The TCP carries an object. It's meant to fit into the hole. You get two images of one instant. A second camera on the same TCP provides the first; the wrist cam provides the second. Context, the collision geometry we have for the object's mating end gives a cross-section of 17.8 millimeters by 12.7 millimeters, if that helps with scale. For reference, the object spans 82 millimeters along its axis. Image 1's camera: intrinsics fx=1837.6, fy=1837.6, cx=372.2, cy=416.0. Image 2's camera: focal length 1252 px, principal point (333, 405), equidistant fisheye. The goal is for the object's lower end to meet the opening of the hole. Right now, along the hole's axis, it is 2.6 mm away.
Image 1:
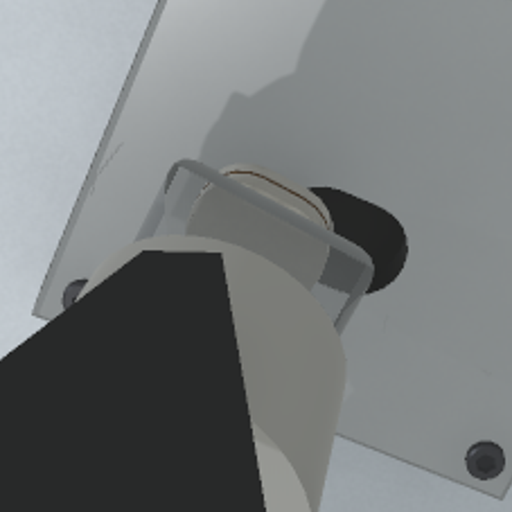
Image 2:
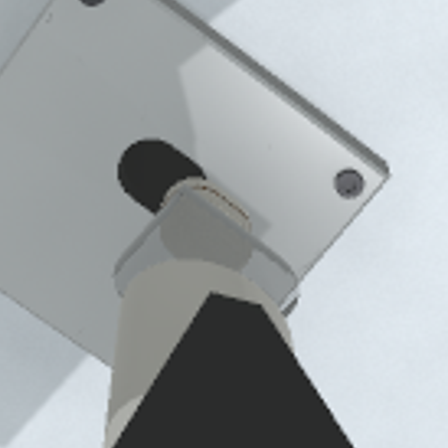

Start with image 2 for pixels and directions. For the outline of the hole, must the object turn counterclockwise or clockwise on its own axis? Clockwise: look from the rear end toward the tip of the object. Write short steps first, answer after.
Across its tip, its midline runs from (171, 189) to (240, 242)
Matched to the hole, that would run from (170, 191) to (242, 240)
So it's rolled about 3° clockwise
Final answer: counterclockwise
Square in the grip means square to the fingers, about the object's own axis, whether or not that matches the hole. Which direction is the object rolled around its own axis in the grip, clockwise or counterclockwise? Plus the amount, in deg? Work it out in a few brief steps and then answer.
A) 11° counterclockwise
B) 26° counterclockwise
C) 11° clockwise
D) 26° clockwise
Across its tip, its midline runs from (171, 189) to (240, 242)
Square in the fingers, that would run from (162, 206) to (249, 226)
So it's rolled about 26° clockwise
Final answer: D
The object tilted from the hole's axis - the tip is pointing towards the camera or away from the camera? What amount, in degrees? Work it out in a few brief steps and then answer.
If it were straight, the object would be seen about 19° from end-on
It's seen about 23° from end-on
Its rear end leans 23 - 19 = 4° away from the camera, so its tip points towards the camera
Final answer: towards, 4°
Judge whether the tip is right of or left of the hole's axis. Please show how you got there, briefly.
Tip at (206, 216), hole at (162, 180)
Gap along the axis ≈ 2.6 mm
Pushed straight in, it lands at (207, 211)
Its miss has a component of 51.8 px right
Scale that way ≈ 5.36 px/mm
Offset = 51.8 / 5.36 = 9.7 mm
Final answer: right
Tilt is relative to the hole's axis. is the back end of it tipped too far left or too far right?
right
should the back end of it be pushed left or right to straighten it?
left
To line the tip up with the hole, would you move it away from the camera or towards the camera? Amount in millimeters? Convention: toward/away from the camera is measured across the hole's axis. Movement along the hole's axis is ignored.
towards, 3.5 mm
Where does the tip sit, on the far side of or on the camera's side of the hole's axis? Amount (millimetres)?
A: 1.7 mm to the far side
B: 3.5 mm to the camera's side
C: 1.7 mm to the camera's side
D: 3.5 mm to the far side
D
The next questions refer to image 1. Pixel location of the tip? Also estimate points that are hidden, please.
(266, 219)
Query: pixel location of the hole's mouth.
(340, 241)
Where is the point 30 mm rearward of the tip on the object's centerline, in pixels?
(234, 296)
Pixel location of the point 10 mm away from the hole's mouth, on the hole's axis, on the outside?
(340, 271)
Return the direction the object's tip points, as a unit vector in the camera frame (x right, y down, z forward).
[0.07, -0.39, 0.92]
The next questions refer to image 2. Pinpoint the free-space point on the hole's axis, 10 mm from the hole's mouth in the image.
(157, 196)
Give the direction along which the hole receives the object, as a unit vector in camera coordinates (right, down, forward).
[-0.02, -0.45, 0.89]
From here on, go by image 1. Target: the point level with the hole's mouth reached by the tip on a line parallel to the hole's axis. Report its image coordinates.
(266, 211)
